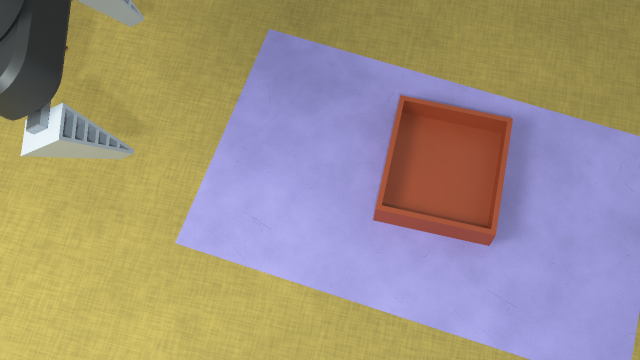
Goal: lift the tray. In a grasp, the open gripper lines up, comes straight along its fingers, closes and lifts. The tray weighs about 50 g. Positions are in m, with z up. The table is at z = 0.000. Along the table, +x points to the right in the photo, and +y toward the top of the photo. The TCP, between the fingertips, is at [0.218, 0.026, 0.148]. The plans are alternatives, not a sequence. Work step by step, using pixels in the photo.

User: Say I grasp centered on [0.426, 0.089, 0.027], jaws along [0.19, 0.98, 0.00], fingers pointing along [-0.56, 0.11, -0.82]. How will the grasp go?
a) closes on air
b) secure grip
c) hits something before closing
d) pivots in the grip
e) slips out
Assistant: Open fingertips: [428, 152] and [443, 54]
Their height above the table: 0.027 m
Way in: clear.
Between the pads: nothing. They close 0.002 m short of it.
Answer: a

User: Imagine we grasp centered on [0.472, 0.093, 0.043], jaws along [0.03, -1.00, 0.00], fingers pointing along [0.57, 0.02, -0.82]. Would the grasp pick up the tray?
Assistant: Open fingertips: [490, 38] and [505, 139]
Their height above the table: 0.043 m
Way in: clear.
Between the pads: nothing. They close 0.021 m short of it.
Answer: No

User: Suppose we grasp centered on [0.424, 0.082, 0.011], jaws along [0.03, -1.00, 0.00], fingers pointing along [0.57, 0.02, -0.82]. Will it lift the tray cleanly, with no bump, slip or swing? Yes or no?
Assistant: Open fingertips: [426, 71] and [436, 171]
Their height above the table: 0.011 m
Way in: clear.
The fingers overlap it by 0.018 m from their tips.
Width at the pads: 0.008 m
Once gripped, the pads press on it head-on.
Weight: about 50 g
Center of mass: [443, 171]
The pads can hold that.
Answer: Yes

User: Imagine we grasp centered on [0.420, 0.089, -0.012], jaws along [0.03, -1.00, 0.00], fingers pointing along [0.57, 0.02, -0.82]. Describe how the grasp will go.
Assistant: Open fingertips: [417, 78] and [426, 175]
Their height above the table: -0.012 m
Way in: a finger hits the tray at [392, 157].
Answer: A finger hits the tray on the way in.

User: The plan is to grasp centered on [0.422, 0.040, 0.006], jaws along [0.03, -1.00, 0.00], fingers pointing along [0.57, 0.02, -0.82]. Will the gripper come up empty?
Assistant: Open fingertips: [425, 118] and [435, 223]
Their height above the table: 0.006 m
Way in: a finger hits the tray at [415, 218].
Answer: Yes

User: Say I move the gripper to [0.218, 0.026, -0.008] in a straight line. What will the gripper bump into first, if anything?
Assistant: Path of the gripper's tip: [132, 85] to [170, 190]
Height above the table: 0.148 m to -0.008 m
After 0.146 m, a finger hits the table at [166, 133].
Answer: The table
